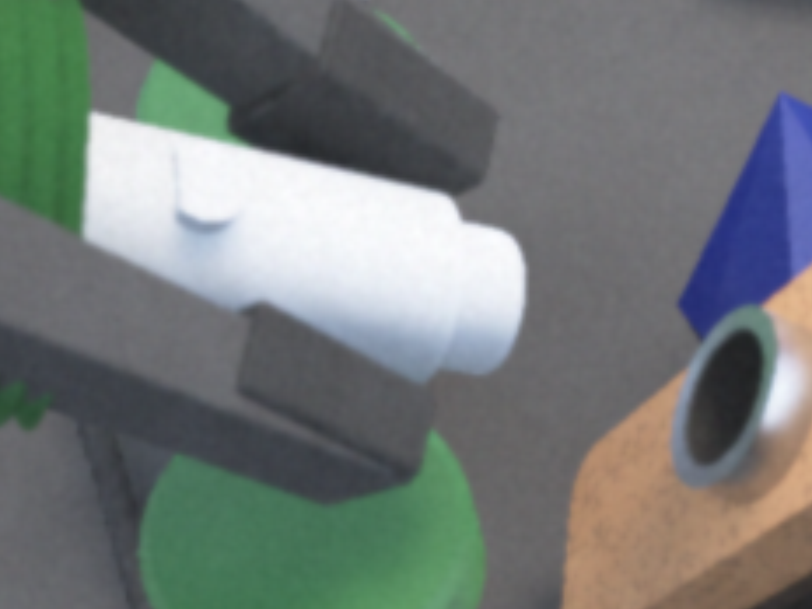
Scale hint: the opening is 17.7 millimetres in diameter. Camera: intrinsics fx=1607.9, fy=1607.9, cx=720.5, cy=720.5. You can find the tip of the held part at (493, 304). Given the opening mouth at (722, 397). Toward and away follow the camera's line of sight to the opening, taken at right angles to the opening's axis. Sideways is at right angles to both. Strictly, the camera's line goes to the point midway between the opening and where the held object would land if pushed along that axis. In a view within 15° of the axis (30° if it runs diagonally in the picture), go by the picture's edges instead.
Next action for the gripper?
Swing the held part's back end 10° toward the top of the picture and 5° further from the camera, pivoting on its tip. Then slide it straight in.

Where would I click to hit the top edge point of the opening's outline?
(747, 331)

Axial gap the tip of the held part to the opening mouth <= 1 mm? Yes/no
no

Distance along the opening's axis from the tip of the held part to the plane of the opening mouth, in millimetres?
32.4 mm

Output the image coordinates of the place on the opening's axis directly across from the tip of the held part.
(494, 305)

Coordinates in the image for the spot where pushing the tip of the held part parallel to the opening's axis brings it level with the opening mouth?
(721, 396)

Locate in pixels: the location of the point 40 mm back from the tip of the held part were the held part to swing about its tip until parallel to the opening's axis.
(150, 166)
